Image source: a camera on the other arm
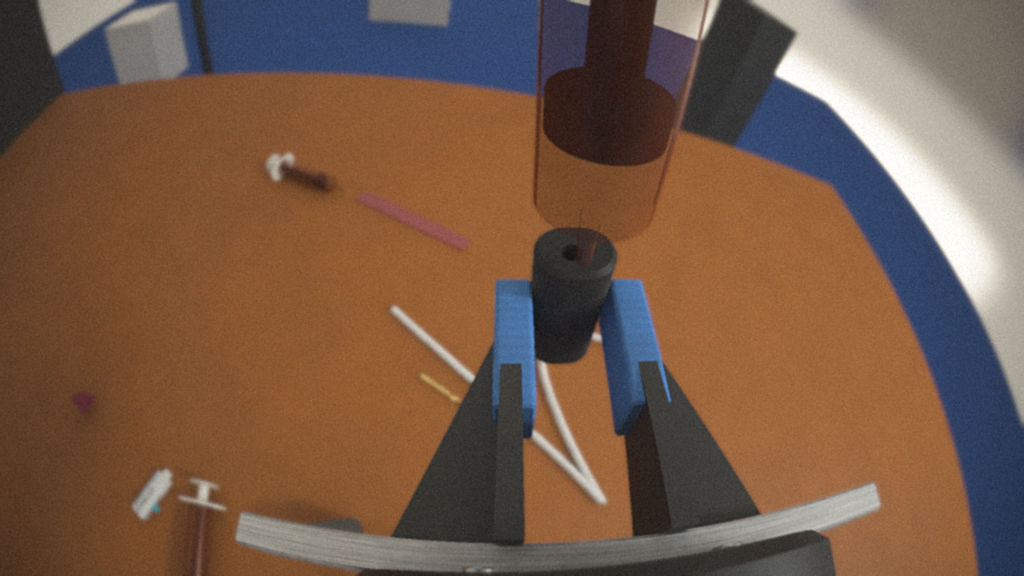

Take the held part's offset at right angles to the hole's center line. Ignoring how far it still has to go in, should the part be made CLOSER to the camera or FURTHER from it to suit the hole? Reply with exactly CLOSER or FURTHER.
FURTHER
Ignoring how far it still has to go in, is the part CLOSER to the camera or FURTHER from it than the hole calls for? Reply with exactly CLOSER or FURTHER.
CLOSER
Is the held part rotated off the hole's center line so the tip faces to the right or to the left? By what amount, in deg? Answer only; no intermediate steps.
right, 1°
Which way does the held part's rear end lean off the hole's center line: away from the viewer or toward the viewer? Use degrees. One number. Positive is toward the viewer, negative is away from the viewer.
-1
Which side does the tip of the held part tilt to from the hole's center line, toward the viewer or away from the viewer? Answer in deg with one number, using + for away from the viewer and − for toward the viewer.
-1
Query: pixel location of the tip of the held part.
(583, 260)
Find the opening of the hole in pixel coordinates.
(572, 252)
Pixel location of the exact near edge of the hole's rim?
(570, 260)
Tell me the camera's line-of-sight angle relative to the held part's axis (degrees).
42°
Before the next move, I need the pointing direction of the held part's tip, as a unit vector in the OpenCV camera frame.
[0.01, 0.61, 0.79]
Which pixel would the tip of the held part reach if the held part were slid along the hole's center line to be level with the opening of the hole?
(581, 266)
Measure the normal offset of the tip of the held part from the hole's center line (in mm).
3.8 mm
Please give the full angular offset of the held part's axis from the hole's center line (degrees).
2°
